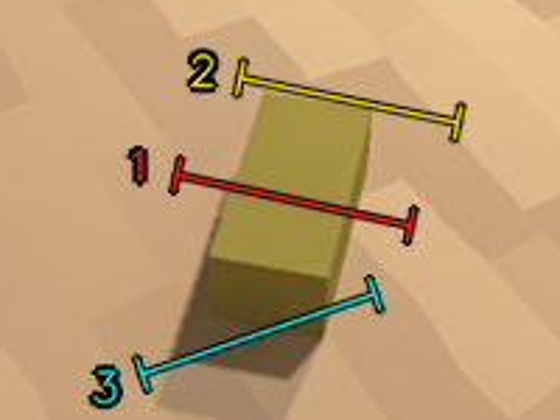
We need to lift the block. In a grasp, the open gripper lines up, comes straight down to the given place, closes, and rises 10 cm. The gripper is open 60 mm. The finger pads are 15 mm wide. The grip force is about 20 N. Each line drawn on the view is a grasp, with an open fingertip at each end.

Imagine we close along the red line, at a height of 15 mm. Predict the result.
It's held firmly, and lifts cleanly.
